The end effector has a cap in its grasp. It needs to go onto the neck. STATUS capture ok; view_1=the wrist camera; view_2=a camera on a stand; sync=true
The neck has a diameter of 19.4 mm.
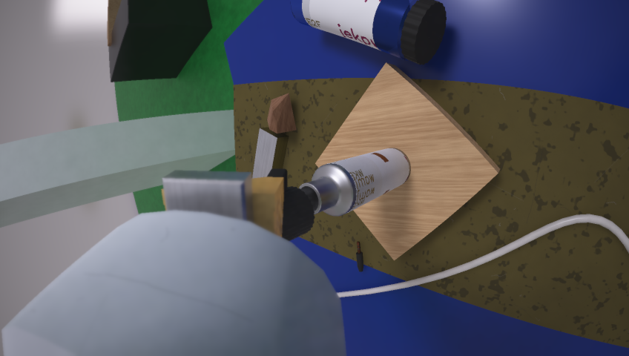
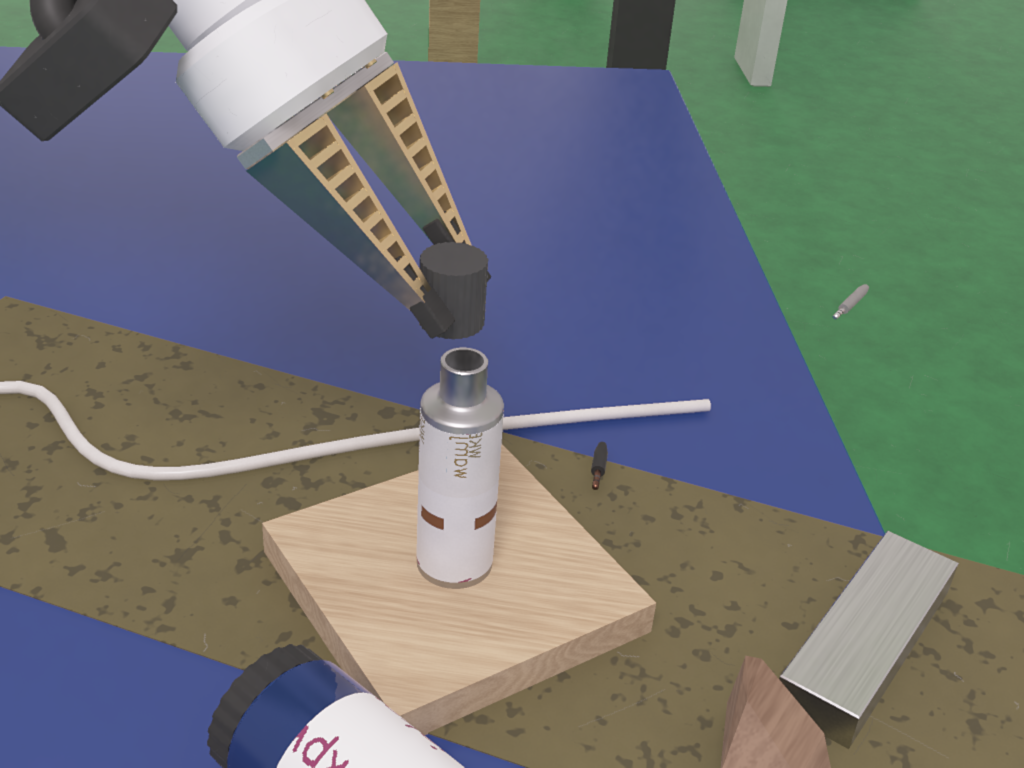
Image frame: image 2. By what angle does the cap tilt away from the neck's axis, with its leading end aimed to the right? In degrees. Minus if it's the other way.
0.0
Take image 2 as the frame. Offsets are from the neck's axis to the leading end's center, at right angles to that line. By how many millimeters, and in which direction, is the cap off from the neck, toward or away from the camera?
2 mm away from the camera
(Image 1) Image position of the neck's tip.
(308, 199)
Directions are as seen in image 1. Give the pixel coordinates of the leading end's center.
(296, 210)
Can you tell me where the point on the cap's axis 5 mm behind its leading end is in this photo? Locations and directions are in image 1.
(289, 213)
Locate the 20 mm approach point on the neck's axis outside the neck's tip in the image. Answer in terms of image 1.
(283, 208)
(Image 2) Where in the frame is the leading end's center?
(451, 321)
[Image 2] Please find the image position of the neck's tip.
(464, 360)
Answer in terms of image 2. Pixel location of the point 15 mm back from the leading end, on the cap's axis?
(452, 289)
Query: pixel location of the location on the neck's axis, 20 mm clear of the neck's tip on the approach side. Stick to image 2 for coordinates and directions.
(466, 318)
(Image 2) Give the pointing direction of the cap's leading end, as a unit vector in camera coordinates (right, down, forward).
[-0.06, 0.82, 0.57]
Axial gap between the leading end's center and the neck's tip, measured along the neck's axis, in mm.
17 mm
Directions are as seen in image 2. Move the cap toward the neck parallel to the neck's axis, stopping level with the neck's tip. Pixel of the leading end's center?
(450, 356)
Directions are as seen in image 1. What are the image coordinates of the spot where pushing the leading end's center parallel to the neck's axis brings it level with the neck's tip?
(316, 202)
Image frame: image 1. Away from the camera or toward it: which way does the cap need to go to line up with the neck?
away
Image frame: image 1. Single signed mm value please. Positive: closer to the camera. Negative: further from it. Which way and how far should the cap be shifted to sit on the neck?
-5
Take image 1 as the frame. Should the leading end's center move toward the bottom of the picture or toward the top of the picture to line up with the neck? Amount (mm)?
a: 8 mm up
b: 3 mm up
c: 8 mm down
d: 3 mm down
b
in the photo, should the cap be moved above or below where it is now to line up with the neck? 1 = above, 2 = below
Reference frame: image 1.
1
